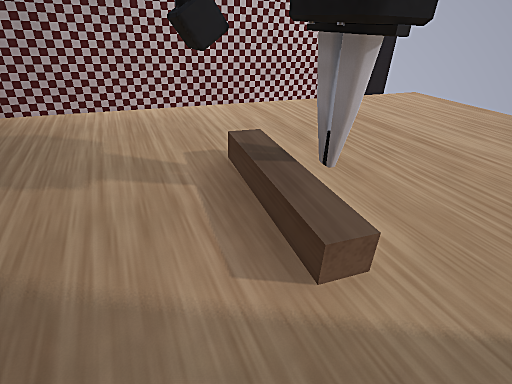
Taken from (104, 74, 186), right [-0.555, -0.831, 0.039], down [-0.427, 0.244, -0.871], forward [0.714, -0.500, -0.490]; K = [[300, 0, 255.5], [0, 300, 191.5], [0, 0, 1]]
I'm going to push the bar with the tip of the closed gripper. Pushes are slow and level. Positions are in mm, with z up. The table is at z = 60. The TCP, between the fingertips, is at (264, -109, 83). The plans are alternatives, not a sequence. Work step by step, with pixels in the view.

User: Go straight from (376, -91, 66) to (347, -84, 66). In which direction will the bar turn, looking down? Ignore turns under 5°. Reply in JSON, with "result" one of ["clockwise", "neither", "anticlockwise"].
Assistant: Center of mass: (279, 182)
Path: (239, 145) to (248, 155)
The line of the push goes through the center of mass.
That leaves almost no lever to turn it.
Answer: {"result": "neither"}

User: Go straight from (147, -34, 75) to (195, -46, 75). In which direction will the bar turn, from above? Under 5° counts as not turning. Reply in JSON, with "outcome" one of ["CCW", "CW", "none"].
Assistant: Center of mass: (279, 182)
Path: (390, 303) to (331, 238)
The line of the push goes through the center of mass.
That leaves almost no lever to turn it.
Answer: {"outcome": "none"}

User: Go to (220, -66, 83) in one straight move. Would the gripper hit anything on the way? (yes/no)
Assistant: Path of the gripper's tip: (326, 164) to (327, 200)
Height above the table: 23 mm to 23 mm
After 47 mm, a finger hits the bar at (318, 179).
Answer: yes
